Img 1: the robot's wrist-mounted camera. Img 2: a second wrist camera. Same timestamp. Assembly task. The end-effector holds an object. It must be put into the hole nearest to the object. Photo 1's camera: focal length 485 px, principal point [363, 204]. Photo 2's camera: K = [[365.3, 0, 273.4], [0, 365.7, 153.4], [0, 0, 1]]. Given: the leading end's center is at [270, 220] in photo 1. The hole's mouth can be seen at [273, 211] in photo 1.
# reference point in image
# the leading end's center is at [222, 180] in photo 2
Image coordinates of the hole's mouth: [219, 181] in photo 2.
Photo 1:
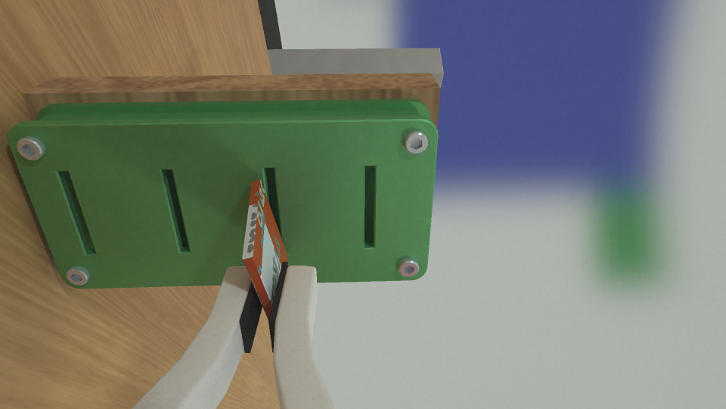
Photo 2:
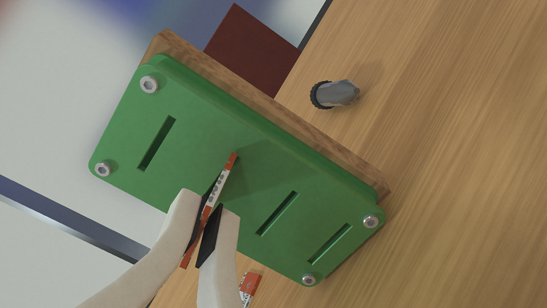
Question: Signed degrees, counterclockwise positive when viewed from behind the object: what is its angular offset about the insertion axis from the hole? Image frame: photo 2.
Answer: +11.5
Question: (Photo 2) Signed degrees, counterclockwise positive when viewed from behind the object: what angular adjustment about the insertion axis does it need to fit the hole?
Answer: -11.5
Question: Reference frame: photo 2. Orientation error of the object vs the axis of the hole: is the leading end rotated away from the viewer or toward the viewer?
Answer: away
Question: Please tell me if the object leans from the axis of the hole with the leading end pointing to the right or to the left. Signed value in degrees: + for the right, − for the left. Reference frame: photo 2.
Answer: 5.4
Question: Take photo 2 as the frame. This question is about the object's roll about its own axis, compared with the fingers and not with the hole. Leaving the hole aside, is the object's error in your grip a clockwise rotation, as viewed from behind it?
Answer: No
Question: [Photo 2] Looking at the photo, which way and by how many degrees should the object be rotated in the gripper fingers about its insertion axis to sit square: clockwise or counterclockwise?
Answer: clockwise, 11.5°
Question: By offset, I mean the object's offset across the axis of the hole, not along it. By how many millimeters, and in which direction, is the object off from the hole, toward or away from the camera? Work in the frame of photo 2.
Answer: 2 mm toward the camera
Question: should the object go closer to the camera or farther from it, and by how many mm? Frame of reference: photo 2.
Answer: farther from the camera, 2 mm
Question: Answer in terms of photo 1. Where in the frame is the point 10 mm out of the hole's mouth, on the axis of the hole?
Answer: [268, 233]
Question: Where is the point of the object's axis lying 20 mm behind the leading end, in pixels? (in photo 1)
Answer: [268, 267]
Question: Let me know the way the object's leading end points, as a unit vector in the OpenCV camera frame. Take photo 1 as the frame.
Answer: [-0.14, -0.50, 0.86]
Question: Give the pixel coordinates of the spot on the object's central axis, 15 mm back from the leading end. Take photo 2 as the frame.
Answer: [211, 204]
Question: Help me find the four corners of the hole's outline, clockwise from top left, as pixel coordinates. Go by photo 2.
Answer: [234, 155], [240, 159], [205, 205], [199, 202]
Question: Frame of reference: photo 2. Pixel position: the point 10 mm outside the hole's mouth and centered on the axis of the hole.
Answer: [214, 198]
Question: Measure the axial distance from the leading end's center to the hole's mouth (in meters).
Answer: 0.001 m
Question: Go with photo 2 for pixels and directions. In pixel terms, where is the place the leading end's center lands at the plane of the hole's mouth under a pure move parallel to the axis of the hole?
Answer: [223, 179]
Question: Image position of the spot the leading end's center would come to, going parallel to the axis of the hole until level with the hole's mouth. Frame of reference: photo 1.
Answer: [271, 217]
